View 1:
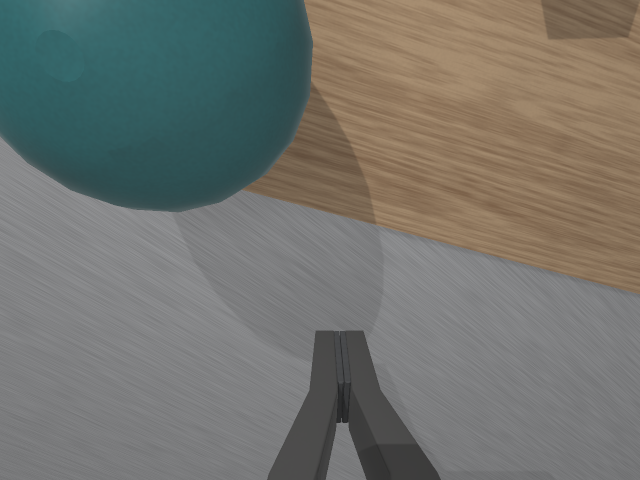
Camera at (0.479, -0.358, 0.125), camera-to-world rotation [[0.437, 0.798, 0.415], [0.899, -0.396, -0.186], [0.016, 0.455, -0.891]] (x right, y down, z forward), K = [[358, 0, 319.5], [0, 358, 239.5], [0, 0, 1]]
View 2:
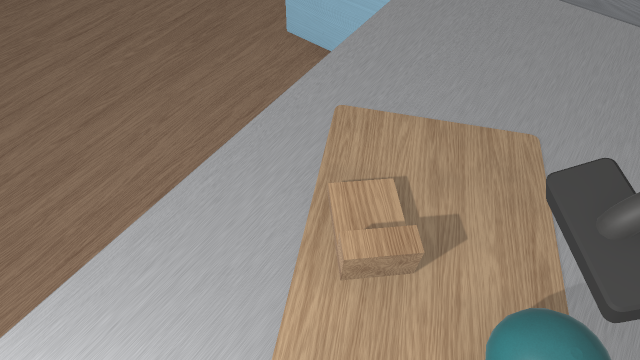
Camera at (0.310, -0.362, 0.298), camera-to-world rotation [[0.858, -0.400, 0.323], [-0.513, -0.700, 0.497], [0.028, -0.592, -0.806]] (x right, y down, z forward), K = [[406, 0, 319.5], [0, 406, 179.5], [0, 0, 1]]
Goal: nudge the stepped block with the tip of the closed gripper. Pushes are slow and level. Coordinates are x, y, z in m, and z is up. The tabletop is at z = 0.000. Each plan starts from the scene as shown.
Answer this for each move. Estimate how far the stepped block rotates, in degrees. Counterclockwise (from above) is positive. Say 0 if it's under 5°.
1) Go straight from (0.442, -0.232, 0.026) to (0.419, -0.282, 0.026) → 0
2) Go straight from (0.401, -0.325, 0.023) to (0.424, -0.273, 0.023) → 0
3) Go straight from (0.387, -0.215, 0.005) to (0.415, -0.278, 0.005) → 32
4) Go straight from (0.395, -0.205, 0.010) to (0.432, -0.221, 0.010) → -22
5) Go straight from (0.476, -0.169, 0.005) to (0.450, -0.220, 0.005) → 0
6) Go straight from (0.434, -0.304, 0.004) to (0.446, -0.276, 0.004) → 16
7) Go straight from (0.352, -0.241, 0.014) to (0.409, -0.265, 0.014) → 15
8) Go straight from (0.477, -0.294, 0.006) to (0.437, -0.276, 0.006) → -17
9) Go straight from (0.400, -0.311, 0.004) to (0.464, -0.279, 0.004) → 35
